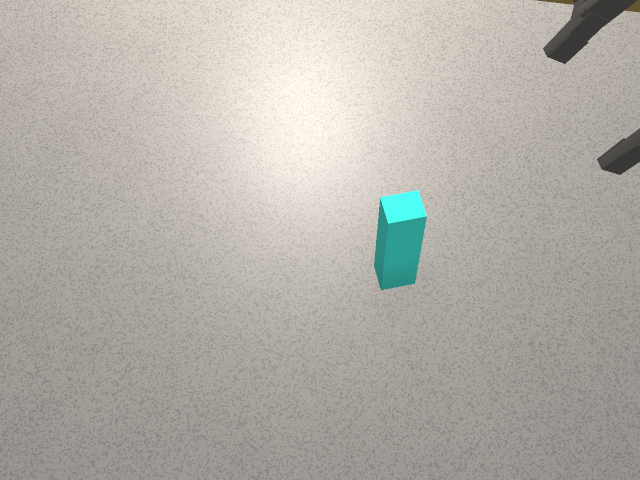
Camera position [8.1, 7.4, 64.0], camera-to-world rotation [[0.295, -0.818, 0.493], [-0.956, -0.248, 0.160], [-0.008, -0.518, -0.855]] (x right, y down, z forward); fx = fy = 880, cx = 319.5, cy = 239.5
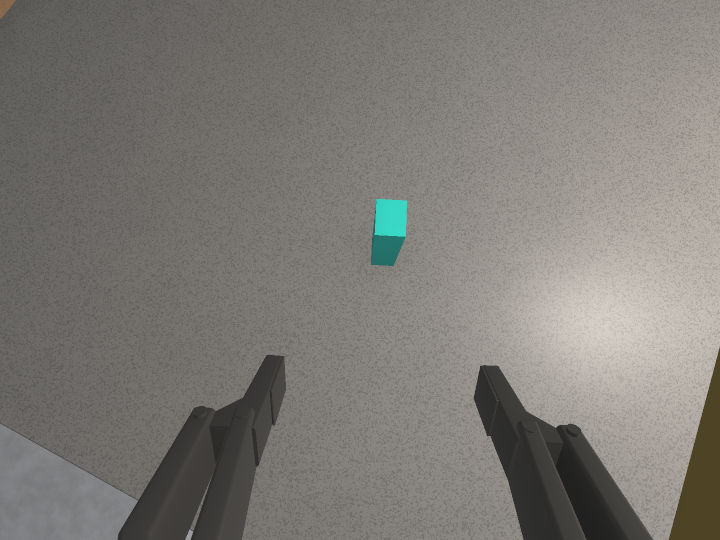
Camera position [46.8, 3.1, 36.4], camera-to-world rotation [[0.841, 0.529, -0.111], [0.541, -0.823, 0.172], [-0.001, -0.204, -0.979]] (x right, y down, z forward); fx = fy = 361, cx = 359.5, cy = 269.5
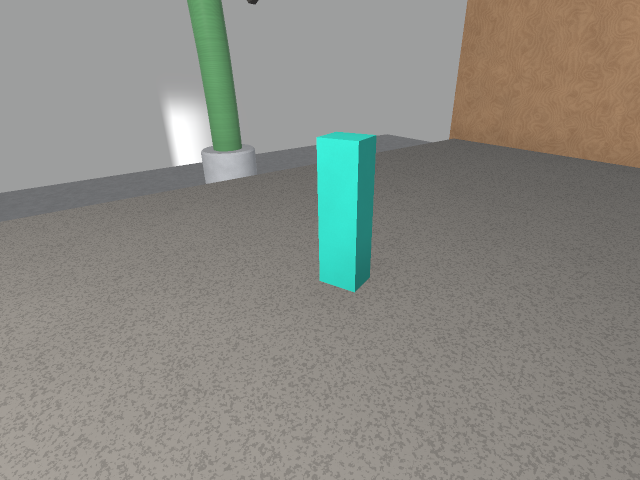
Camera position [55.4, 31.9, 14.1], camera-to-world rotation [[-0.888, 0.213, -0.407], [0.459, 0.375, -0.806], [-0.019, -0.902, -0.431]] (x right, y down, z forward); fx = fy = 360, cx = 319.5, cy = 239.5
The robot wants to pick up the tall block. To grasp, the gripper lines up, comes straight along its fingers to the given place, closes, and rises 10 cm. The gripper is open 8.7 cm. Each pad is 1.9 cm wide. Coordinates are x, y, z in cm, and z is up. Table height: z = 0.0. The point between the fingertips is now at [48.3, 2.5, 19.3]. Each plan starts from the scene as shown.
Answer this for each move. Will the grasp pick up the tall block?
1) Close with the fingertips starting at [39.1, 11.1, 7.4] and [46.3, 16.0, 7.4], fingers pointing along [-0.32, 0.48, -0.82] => Yes.
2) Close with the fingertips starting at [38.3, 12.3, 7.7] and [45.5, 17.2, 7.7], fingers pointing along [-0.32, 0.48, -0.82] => Yes.
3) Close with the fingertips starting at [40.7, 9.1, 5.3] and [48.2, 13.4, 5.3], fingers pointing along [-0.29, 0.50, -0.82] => Yes.
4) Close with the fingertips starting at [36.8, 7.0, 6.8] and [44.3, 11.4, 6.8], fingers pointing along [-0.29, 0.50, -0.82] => No.
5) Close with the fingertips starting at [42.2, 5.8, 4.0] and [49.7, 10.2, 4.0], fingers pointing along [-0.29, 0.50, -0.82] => No.
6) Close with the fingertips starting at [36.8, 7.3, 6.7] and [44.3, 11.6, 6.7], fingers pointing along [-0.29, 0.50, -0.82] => No.
